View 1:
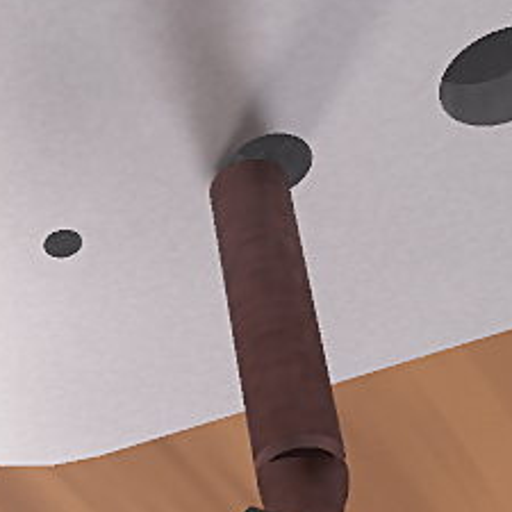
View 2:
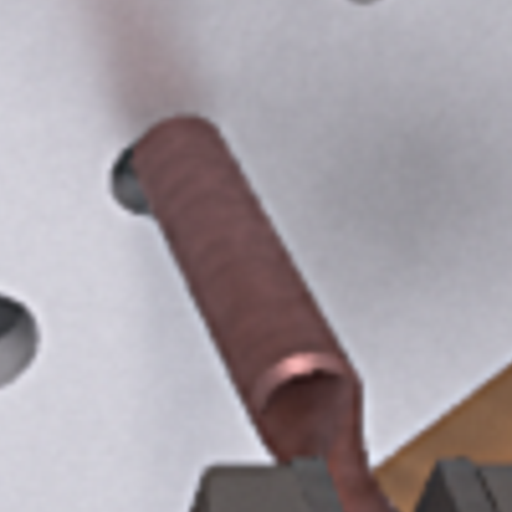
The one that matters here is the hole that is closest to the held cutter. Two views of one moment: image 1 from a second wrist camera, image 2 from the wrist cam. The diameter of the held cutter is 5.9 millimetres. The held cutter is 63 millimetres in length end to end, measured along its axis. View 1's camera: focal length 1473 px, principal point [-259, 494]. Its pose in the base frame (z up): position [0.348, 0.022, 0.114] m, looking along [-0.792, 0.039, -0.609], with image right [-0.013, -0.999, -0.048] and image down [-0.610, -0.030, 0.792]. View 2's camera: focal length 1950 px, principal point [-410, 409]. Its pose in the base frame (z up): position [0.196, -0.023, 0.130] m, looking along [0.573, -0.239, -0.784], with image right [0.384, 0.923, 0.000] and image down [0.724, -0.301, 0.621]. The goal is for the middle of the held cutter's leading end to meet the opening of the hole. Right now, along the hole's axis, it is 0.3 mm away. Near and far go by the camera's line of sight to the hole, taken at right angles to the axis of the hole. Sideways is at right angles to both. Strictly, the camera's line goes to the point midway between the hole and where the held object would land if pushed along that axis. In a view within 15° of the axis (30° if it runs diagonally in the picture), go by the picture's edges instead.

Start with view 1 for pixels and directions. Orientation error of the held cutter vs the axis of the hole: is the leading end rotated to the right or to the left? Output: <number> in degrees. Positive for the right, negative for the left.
+2
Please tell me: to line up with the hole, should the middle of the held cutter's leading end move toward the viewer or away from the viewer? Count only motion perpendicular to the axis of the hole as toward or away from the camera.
Toward
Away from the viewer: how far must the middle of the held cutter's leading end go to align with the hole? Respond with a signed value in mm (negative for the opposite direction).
-1
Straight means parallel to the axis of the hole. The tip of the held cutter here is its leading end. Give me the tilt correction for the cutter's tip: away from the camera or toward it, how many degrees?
Away from the camera, 2°
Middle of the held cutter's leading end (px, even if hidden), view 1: [247, 182]
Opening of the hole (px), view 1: [269, 165]
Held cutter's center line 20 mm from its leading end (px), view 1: [283, 375]
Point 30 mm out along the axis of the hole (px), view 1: [346, 462]
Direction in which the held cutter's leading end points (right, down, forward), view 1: [0.07, -0.82, 0.57]
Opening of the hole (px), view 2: [158, 174]
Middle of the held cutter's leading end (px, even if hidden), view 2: [176, 152]
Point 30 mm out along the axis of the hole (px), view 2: [288, 472]
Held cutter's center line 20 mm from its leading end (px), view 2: [264, 321]
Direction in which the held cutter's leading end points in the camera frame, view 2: [0.00, -0.58, 0.81]
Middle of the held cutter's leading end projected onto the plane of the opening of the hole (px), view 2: [175, 149]
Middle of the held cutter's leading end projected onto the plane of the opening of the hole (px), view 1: [246, 179]
